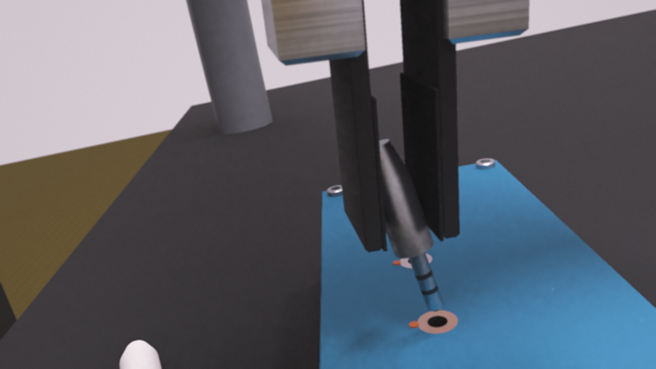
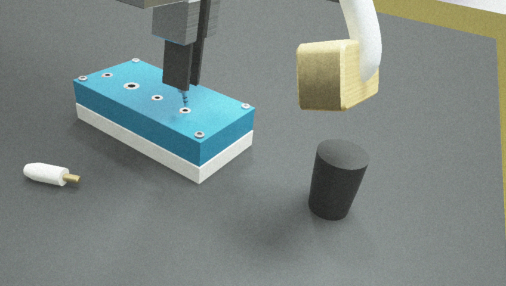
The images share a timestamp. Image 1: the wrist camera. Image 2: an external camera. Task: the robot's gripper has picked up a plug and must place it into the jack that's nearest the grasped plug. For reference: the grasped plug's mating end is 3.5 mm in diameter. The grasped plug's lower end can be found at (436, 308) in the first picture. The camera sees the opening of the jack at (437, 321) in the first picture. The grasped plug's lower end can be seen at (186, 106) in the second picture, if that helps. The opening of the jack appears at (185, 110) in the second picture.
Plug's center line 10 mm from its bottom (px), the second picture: (184, 94)
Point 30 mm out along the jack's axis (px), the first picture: (417, 188)

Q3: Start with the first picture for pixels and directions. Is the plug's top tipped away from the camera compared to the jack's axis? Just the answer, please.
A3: Yes

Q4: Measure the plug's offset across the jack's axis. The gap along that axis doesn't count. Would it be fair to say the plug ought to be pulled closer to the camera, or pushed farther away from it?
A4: pushed

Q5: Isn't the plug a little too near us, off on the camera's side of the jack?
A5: Yes
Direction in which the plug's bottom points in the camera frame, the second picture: [0.06, 0.76, 0.64]

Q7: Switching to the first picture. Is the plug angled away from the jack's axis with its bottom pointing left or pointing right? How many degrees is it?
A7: Right, 11°
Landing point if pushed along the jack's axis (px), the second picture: (186, 111)
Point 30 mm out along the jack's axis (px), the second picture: (185, 73)
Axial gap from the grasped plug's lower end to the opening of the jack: 4 mm
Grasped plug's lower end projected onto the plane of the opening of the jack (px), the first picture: (438, 325)
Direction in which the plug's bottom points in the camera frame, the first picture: [0.36, 0.90, 0.23]
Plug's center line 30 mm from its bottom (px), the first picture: (387, 175)
